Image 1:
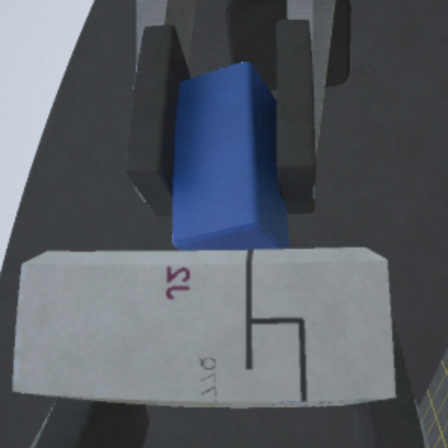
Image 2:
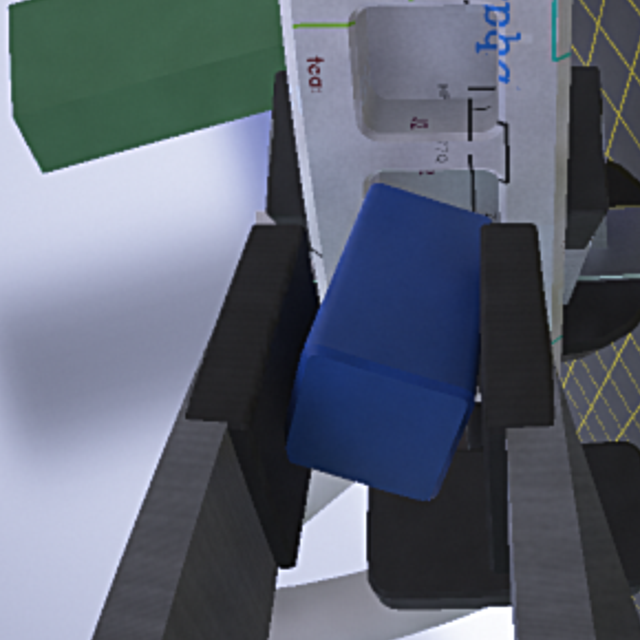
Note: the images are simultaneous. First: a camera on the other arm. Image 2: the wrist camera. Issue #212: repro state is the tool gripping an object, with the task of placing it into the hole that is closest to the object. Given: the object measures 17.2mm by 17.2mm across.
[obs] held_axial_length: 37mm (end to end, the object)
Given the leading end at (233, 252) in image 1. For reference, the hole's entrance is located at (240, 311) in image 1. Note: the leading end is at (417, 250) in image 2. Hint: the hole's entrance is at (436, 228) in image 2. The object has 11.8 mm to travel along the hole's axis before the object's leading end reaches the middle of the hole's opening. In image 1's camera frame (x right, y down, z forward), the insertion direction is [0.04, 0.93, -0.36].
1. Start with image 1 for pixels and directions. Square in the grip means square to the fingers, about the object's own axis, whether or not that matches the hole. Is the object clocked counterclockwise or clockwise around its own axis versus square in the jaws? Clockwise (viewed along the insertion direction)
Clockwise

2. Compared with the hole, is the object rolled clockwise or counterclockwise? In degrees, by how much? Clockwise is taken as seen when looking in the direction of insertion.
18° clockwise

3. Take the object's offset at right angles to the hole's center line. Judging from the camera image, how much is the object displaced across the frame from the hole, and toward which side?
1.3 mm toward the left

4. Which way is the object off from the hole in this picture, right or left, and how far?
Left, 1.3 mm

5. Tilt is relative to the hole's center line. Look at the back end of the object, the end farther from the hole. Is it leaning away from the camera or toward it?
Away

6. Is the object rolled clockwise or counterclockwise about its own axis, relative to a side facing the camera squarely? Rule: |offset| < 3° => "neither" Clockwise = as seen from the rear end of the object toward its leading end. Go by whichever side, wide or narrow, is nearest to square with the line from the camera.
Clockwise

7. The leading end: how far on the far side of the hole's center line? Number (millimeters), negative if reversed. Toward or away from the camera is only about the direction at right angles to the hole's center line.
+4.9

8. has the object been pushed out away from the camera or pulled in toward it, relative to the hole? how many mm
pushed out away from the camera, 4.9 mm
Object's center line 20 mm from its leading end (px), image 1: (229, 158)
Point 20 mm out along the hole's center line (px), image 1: (241, 201)
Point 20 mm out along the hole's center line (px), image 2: (430, 315)
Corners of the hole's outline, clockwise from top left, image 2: (367, 174), (499, 172), (501, 277), (378, 278)
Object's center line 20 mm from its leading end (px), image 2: (395, 337)
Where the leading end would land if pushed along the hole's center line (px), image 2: (422, 202)
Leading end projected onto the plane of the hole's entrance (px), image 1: (232, 316)
